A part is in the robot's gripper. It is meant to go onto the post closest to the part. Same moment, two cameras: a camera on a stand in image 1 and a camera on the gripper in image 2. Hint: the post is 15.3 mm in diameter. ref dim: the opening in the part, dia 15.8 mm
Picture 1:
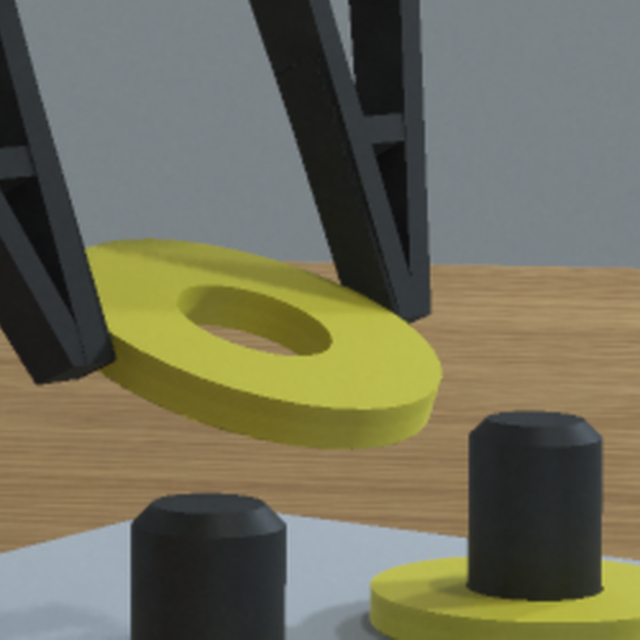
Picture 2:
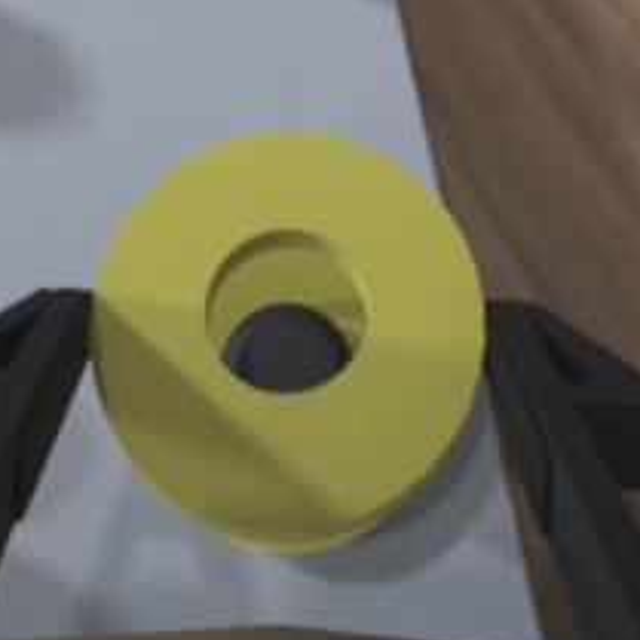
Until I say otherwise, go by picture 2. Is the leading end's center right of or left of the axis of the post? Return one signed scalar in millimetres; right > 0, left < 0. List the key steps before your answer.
Leading end at [287, 325], post at [285, 378]
Gap along the axis ≈ 14.7 mm
Pushed straight on, it lands at [290, 328]
Its miss has a component of 4.1 px right
Scale that way ≈ 9.14 px/mm
Offset = 4.1 / 9.14 = 0.4 mm
=> 0.4
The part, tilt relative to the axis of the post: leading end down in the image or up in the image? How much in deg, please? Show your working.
Leading end at [287, 325]
10 mm back along its center line: [284, 282]
If it were straight, that would be at [286, 323]
The difference has a component of 40.6 px up in the image
At about 11.8 px/mm, that's 40.6 / 11.8 = 3.4 mm
Its rear end leans asin(3.4 / 10) = 20° that way, so its leading end points down in the image
=> 20° down
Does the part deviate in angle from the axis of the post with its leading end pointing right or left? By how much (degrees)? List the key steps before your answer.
Leading end at [287, 325]
10 mm back along its center line: [284, 282]
If it were straight, that would be at [286, 323]
The difference has a component of 1.8 px left
At about 10.9 px/mm, that's 1.8 / 10.9 = 0.2 mm
Its rear end leans asin(0.2 / 10) = 1° that way, so its leading end points right
=> 1° right
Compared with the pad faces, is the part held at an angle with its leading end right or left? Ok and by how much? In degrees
2° right
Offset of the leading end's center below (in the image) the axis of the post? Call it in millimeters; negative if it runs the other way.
-5.0
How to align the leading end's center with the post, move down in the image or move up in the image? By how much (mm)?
5.0 mm down
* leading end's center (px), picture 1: [242, 360]
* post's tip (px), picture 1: [208, 503]
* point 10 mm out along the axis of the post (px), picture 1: [209, 402]
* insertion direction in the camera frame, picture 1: [0.00, 1.00, 0.02]
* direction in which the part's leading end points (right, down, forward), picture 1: [-0.25, 0.93, 0.25]
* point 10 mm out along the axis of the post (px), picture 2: [284, 380]
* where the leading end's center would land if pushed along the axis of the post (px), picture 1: [241, 510]
